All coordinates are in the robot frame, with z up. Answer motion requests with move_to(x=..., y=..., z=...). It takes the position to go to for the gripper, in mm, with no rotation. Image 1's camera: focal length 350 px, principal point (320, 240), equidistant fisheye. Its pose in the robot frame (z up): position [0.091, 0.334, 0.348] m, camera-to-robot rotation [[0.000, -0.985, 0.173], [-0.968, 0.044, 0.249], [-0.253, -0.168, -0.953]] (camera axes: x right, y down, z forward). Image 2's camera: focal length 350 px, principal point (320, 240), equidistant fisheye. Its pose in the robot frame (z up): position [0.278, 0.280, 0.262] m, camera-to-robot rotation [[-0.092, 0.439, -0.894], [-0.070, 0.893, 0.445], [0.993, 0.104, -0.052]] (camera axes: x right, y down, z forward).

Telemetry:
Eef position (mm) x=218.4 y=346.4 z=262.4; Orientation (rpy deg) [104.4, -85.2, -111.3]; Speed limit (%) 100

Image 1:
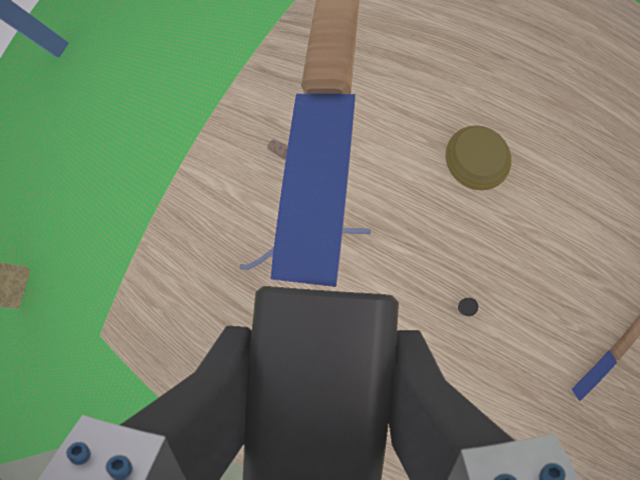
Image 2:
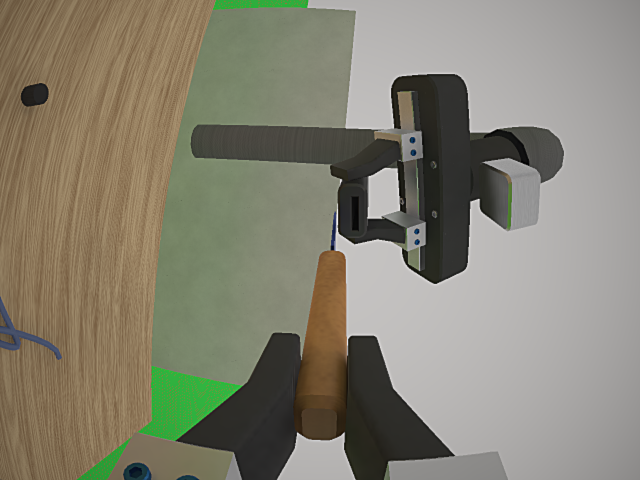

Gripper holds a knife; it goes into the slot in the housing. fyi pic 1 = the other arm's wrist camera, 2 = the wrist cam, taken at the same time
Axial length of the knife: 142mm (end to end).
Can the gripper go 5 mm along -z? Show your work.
Now at x=218.4 y=346.4 z=262.4
Move by x=0.0 y=0.0 z=-5.0
x: 218.4 + 0.0 = 218.4
y: 346.4 + 0.0 = 346.4
z: 262.4 - 5.0 = 257.4
Answer: move_to(x=218.4, y=346.4, z=257.4)
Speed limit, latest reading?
100%
